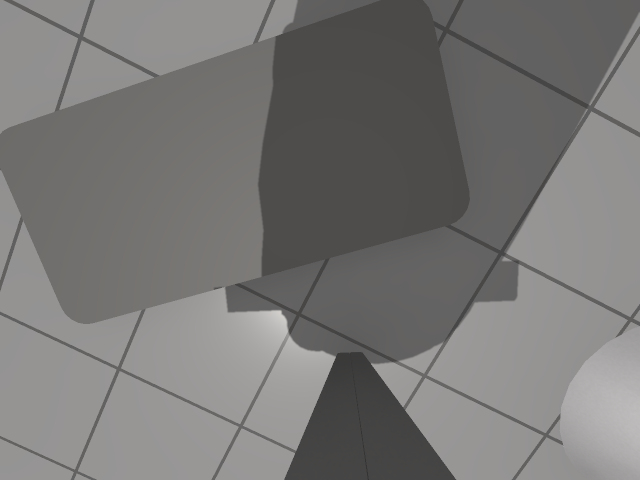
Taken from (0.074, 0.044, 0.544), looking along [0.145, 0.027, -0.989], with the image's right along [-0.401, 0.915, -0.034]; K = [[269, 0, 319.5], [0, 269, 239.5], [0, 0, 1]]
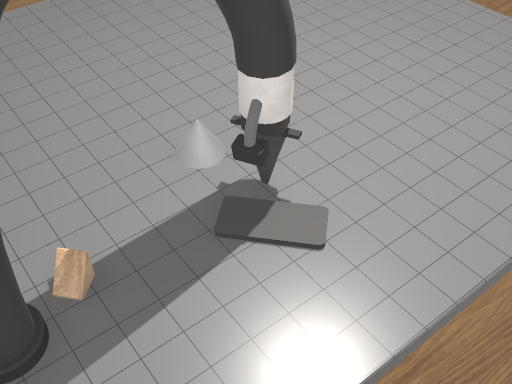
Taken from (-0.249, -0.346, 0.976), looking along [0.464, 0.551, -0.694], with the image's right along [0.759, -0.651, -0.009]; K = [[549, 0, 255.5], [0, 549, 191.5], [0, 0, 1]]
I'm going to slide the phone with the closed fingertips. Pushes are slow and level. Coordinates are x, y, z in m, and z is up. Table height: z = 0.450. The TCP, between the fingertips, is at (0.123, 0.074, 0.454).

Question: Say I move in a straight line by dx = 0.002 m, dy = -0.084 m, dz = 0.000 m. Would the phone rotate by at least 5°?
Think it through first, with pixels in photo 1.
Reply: The push goes from (349, 357) to (131, 270).
In photo 1, it goes mostly left.
The center of mass is at (233, 177).
The push's line passes below the center of mass.
Pushing left, below the center of mass, turns it clockwise.
Answer: Yes

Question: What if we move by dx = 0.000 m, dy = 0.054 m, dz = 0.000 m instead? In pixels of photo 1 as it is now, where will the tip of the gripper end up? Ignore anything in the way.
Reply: (485, 414)

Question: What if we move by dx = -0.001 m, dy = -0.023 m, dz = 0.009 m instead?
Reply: (287, 343)
